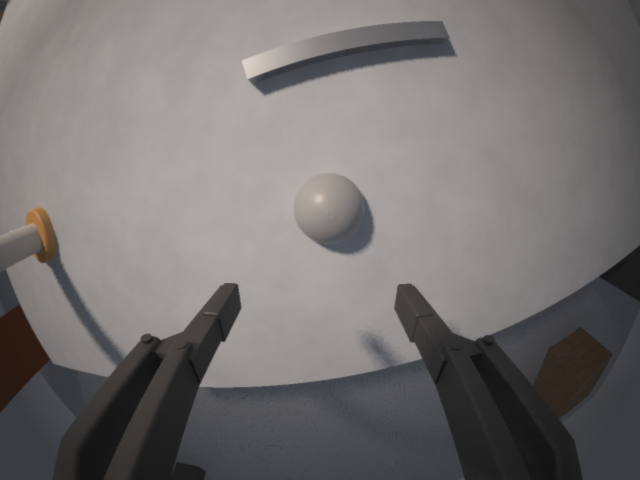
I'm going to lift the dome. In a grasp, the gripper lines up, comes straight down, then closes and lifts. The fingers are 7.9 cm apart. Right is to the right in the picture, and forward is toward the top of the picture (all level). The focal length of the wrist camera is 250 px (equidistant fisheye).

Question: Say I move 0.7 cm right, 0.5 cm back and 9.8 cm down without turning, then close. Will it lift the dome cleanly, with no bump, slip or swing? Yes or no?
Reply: No
